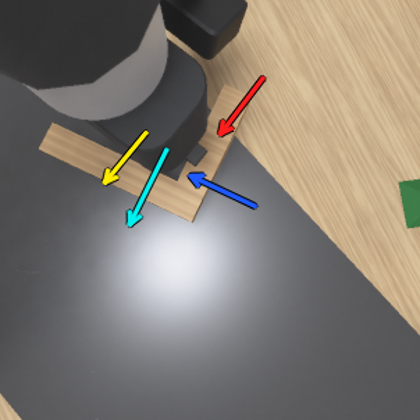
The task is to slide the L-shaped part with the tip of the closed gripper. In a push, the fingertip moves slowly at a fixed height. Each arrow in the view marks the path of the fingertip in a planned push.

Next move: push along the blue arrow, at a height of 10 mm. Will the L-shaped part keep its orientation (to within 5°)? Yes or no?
Yes
